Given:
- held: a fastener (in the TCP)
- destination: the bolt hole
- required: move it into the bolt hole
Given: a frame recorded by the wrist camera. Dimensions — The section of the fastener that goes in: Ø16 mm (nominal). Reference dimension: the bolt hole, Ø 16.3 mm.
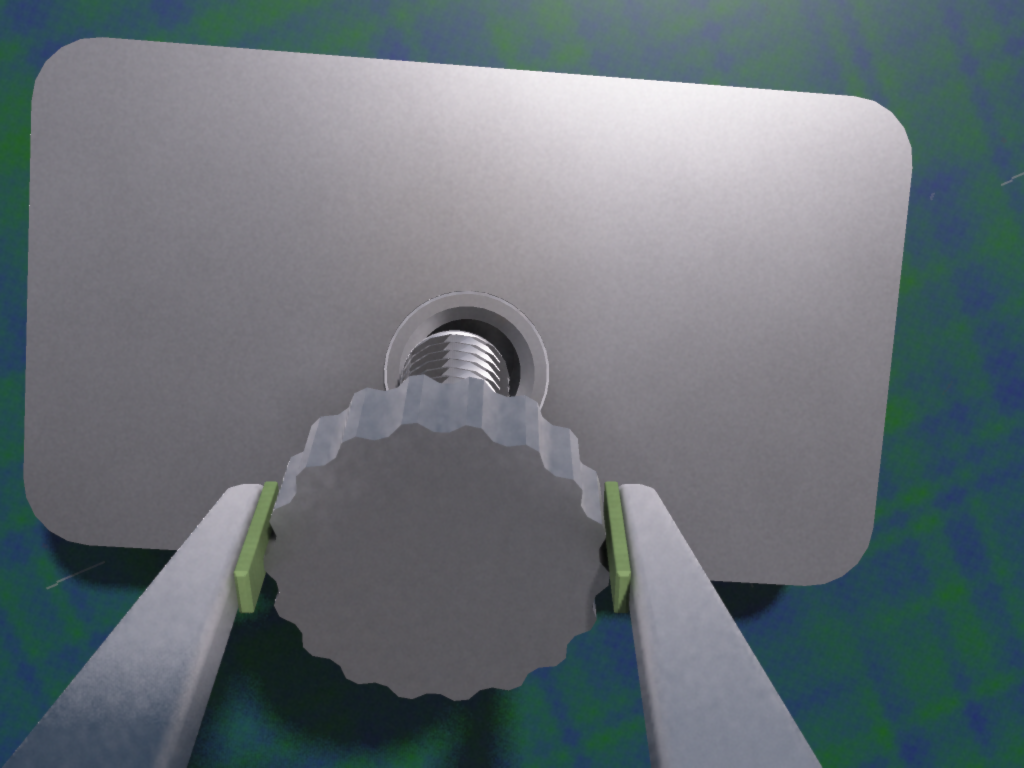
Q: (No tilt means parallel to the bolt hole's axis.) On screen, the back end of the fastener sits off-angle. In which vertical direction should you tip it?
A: Up
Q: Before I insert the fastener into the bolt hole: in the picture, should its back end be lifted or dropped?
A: Lifted
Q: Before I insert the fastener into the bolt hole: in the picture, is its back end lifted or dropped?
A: Dropped
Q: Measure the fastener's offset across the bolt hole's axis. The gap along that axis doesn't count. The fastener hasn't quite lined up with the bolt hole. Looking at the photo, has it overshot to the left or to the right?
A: It has overshot to the left.
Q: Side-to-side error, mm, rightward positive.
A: -1.7 mm
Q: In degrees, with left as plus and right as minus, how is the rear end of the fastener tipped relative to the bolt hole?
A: +2°
